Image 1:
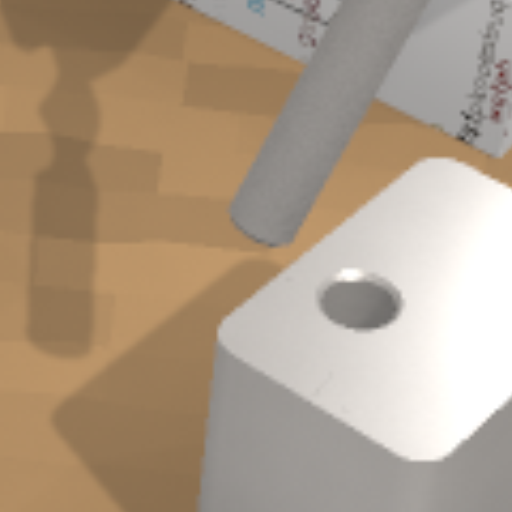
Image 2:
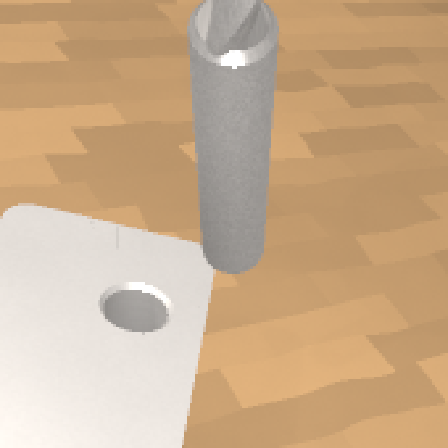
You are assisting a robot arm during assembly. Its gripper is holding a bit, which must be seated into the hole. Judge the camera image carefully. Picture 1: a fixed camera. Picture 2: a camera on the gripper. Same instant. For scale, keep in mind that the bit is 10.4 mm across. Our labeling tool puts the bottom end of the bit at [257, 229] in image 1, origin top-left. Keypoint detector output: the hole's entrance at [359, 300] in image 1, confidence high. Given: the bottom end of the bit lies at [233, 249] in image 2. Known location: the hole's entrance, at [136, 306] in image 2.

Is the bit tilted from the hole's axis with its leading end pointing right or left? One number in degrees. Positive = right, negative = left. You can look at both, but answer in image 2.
9
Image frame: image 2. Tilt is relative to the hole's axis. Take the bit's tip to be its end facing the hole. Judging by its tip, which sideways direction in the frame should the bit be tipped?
Left
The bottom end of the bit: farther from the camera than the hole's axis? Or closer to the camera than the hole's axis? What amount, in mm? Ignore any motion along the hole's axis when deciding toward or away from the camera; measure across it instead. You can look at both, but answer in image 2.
Farther, 7.8 mm
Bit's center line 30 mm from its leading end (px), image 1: [357, 50]
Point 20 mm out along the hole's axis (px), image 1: [377, 194]
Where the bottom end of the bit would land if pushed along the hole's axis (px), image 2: [221, 296]
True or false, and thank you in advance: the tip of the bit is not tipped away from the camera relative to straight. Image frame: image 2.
False
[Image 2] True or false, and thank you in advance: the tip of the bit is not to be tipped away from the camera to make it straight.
True
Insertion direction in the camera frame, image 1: [-0.02, 0.67, 0.74]
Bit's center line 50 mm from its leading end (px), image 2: [233, 18]
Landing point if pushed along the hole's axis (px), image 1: [250, 282]
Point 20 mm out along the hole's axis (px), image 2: [152, 207]
